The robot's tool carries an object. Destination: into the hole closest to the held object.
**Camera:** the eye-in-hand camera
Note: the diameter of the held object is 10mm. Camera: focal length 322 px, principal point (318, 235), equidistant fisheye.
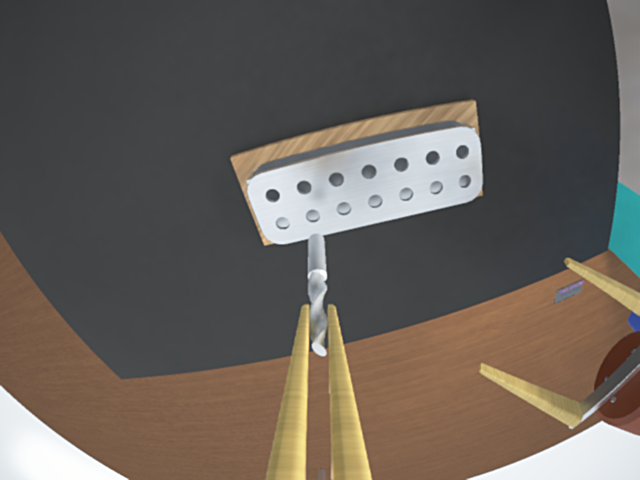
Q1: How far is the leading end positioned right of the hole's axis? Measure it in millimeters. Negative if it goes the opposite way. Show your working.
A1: Leading end at (316, 239), hole at (312, 216)
Gap along the axis ≈ 34.1 mm
Pushed straight in, it lands at (316, 215)
Its miss has a component of 3.7 px right
Scale that way ≈ 1.36 px/mm
Offset = 3.7 / 1.36 = 2.7 mm
Answer: 2.7
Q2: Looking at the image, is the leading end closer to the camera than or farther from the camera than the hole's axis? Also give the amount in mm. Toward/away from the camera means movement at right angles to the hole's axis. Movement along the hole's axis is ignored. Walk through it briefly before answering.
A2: Leading end at (316, 239), hole at (312, 216)
Gap along the axis ≈ 34.1 mm
Pushed straight in, it lands at (316, 215)
Its miss has a component of 1.0 px closer to the camera
Scale that way ≈ 1.21 px/mm
Offset = 1.0 / 1.21 = 0.8 mm
Answer: 0.8 mm closer
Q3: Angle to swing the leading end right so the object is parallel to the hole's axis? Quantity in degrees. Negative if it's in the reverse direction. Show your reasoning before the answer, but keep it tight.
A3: Leading end at (316, 239)
50 mm back along its center line: (317, 289)
If it were straight, that would be at (315, 289)
The difference has a component of 1.9 px right
At about 1.95 px/mm, that's 1.9 / 1.95 = 1.0 mm
Its tail end leans asin(1.0 / 50) = 1° that way, so its leading end points left
Answer: 1
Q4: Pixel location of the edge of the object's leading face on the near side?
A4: (316, 233)
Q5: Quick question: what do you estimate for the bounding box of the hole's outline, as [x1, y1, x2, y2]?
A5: [305, 209, 320, 222]
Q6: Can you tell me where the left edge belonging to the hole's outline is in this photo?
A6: (305, 216)
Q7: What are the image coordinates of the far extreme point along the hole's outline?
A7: (312, 222)
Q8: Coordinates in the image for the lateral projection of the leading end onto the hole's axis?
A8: (312, 240)
